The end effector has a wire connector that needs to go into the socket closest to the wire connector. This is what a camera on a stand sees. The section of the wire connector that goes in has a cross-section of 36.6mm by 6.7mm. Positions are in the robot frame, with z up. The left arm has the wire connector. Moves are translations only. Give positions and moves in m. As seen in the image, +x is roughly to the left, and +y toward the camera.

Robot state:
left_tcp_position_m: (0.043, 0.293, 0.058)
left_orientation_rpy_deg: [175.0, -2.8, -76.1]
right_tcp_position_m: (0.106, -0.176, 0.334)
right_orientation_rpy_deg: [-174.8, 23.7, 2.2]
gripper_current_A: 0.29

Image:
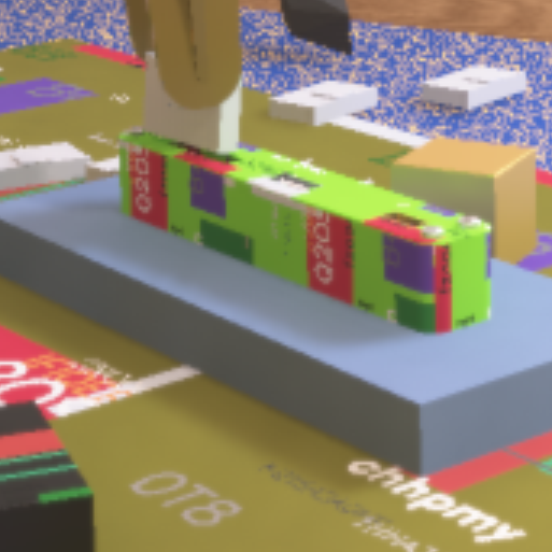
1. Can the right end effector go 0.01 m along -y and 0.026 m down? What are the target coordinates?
(0.106, -0.186, 0.308)
